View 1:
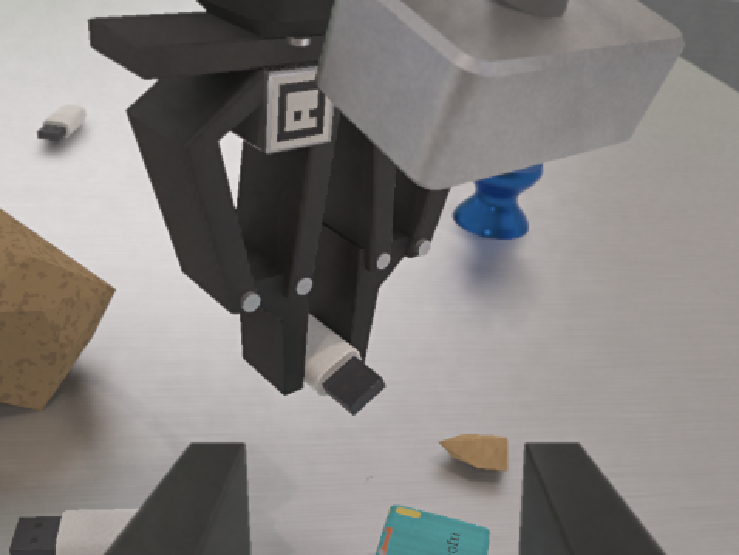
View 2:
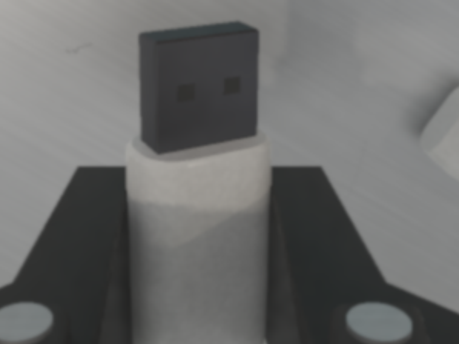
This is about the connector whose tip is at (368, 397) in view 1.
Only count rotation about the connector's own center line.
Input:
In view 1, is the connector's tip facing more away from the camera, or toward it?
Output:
Toward

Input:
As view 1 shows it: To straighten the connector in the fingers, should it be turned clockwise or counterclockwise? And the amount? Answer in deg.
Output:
Clockwise, 27°

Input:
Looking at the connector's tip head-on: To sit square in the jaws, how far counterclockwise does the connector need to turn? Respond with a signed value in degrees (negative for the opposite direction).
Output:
-27

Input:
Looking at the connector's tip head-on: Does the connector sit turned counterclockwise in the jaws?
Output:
Yes
